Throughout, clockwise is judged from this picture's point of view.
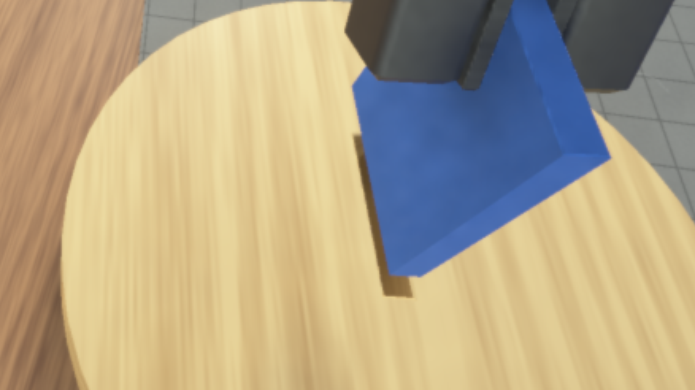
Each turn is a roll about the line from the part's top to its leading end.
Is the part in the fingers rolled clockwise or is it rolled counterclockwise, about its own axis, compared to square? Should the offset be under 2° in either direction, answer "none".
none
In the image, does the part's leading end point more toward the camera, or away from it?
Away
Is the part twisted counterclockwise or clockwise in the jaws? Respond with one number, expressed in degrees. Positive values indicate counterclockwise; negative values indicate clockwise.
0
